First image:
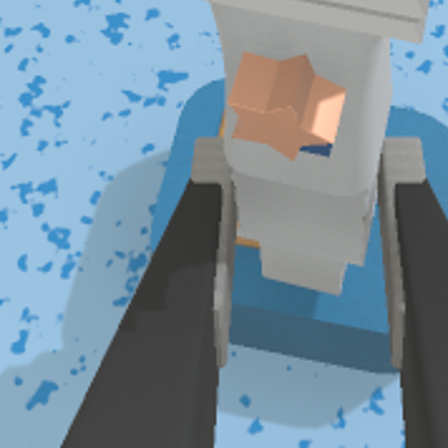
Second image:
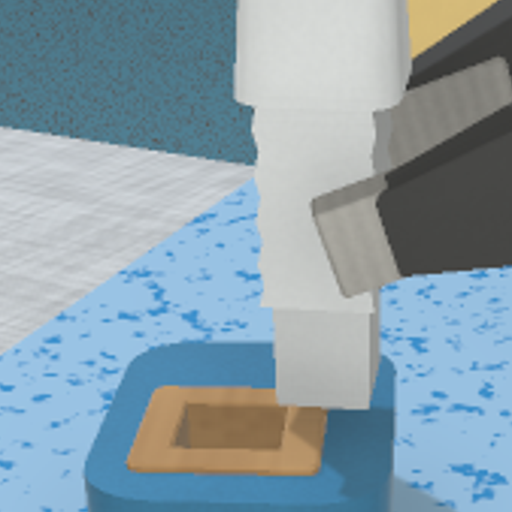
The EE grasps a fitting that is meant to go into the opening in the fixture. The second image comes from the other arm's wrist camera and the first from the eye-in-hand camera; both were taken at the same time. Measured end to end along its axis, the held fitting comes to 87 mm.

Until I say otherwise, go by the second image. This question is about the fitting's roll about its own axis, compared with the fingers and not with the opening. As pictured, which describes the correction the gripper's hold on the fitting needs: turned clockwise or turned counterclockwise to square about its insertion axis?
It needs to be turned counterclockwise.

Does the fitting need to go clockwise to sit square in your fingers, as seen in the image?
No

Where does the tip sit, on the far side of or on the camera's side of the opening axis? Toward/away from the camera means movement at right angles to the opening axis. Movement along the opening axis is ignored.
Far side

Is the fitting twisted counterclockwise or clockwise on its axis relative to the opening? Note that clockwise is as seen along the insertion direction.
Clockwise

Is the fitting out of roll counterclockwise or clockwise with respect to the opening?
Clockwise

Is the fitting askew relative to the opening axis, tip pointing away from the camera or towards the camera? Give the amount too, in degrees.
Away, 5.7°

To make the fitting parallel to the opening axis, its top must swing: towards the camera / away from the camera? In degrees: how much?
Away, 5.7°
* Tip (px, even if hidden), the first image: [310, 249]
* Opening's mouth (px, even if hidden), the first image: [282, 176]
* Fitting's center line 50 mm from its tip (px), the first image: [309, 59]
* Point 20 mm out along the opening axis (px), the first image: [293, 113]
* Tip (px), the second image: [329, 385]
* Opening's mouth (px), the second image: [232, 424]
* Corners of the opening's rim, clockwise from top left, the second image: [187, 401], [288, 403], [279, 448], [172, 446]
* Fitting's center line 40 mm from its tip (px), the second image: [324, 59]
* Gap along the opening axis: 0.003 m
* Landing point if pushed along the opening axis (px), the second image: [329, 406]
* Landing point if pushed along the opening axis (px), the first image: [308, 257]
